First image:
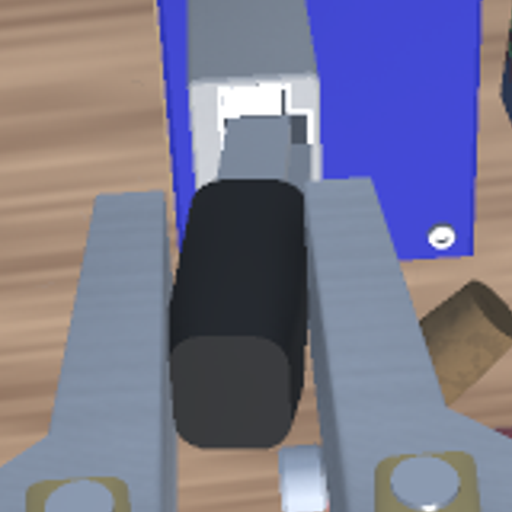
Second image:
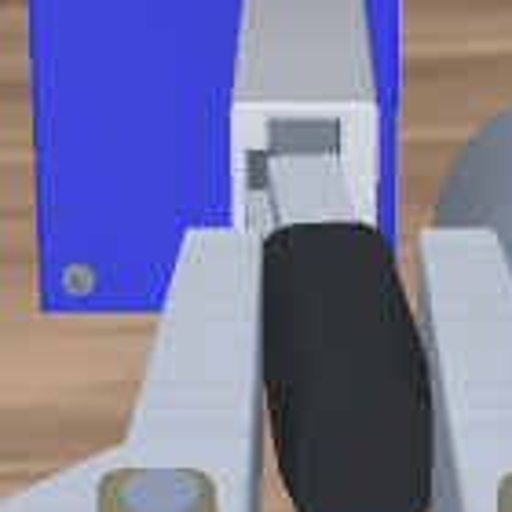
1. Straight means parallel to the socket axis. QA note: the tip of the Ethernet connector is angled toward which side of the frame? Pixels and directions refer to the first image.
Right
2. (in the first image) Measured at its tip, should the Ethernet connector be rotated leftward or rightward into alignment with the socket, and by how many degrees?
Leftward, 6°
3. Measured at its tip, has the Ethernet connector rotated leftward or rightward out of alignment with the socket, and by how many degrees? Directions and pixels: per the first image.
Rightward, 6°
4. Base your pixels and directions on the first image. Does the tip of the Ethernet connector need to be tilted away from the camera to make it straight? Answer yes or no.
no
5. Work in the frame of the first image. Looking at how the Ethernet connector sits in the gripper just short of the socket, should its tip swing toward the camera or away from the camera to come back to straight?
Its tip should swing 3° toward the camera.
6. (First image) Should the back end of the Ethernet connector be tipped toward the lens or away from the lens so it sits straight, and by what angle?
Away from the lens, 3°
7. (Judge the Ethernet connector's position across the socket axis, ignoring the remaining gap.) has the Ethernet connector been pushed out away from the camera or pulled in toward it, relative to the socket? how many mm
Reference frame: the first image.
pulled in toward the camera, 0.7 mm
